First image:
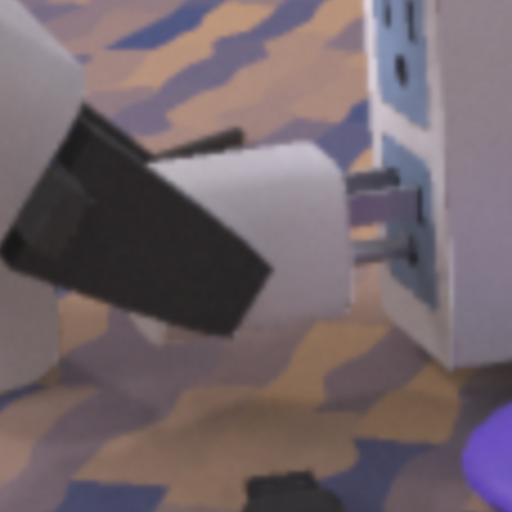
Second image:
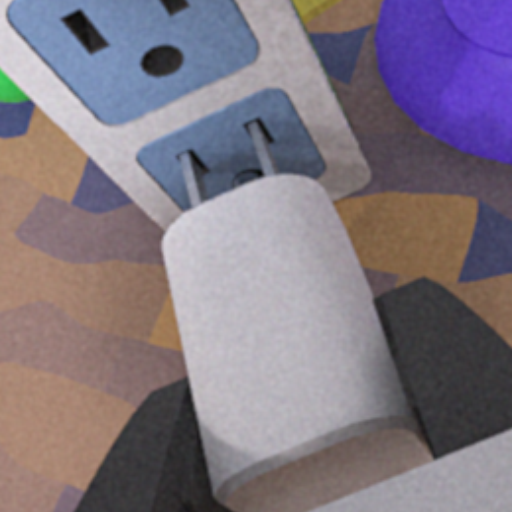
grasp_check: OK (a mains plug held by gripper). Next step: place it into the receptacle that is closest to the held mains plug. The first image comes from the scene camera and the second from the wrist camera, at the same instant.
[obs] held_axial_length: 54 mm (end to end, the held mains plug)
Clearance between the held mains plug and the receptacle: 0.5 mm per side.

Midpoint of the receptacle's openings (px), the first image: (409, 221)
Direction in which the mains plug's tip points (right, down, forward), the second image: [-0.27, -0.70, 0.66]
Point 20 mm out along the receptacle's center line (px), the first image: (311, 236)
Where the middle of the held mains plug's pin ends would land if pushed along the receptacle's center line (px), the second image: (233, 161)
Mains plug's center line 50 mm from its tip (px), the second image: (324, 449)
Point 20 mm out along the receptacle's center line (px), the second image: (267, 258)
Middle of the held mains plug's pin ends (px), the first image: (407, 216)
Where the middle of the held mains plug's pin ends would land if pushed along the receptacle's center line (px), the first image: (408, 216)
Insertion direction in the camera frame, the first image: [0.88, -0.19, 0.43]
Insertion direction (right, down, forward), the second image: [-0.27, -0.70, 0.66]
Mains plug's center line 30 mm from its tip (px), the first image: (259, 239)
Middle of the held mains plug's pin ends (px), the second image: (233, 162)
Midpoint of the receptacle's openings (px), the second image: (237, 163)
